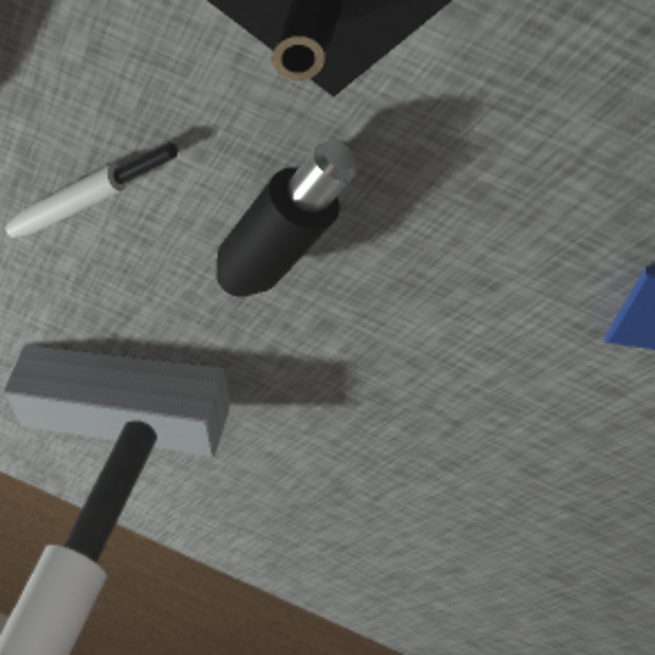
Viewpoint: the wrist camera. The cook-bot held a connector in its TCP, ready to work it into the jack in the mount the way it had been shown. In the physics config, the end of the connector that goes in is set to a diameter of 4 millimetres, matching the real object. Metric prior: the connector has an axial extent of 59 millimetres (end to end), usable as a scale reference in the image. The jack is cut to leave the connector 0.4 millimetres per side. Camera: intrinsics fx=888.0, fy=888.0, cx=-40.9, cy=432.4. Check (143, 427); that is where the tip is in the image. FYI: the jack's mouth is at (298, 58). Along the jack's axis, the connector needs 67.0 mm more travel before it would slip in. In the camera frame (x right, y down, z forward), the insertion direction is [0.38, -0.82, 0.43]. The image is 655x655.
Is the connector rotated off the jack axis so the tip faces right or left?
right

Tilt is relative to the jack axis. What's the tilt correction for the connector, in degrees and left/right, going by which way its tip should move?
6° left

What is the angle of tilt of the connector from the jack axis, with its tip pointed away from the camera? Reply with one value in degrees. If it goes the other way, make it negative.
-3

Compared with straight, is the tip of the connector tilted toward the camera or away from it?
The tip is tilted 3° toward the camera.

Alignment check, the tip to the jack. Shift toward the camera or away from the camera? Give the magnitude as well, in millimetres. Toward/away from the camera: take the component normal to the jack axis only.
0 mm

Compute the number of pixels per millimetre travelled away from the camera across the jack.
6.1

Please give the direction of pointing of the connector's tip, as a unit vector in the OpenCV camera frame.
[0.47, -0.81, 0.36]

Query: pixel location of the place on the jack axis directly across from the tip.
(170, 437)

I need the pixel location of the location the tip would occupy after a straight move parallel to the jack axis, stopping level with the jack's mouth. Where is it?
(276, 52)

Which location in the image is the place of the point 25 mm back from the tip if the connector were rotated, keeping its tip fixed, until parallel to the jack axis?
(71, 627)
